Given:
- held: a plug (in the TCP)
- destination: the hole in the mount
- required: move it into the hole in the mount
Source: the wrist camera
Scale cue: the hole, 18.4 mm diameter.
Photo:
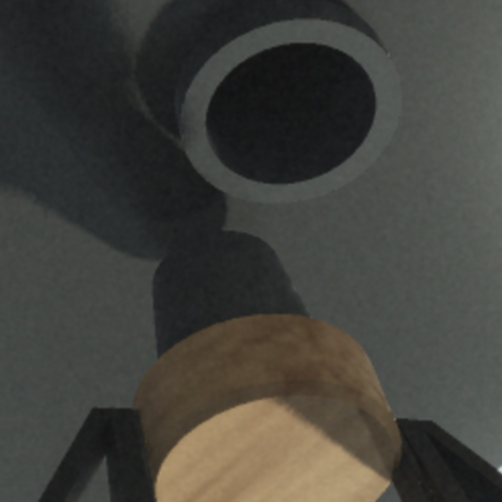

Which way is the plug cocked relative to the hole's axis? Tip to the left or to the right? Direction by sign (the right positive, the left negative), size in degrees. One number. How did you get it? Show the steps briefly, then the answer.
Tip at (216, 281)
20 mm back along its center line: (255, 412)
If it were straight, that would be at (246, 412)
The difference has a component of 8.9 px to the right
At about 9.77 px/mm, that's 8.9 / 9.77 = 0.9 mm
Its back end leans asin(0.9 / 20) = 3° that way, so its tip points to the left
=> -3
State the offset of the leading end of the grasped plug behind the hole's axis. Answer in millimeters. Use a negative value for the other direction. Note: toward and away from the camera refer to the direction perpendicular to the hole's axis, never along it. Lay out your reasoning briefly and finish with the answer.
Tip at (216, 281), hole at (290, 116)
Gap along the axis ≈ 1.8 mm
Pushed straight in, it lands at (214, 270)
Its miss has a component of 128.8 px away from the viewer
Scale that way ≈ 6.86 px/mm
Offset = 128.8 / 6.86 = 18.8 mm
=> 18.8
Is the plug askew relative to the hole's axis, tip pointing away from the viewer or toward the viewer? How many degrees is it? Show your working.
If it were straight, the plug would be seen about 43° from end-on
It's seen about 44° from end-on
Its back end leans 44 - 43 = 1° away from the viewer, so its tip points toward the viewer
=> 1° toward
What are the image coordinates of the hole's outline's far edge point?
(306, 180)
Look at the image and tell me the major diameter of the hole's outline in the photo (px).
174
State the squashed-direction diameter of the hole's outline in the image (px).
137
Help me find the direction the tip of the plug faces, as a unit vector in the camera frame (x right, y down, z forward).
[-0.08, -0.58, 0.81]
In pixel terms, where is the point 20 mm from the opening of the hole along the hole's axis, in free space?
(334, 235)
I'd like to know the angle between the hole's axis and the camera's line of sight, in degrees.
36
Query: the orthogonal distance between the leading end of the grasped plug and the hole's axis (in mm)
22.8
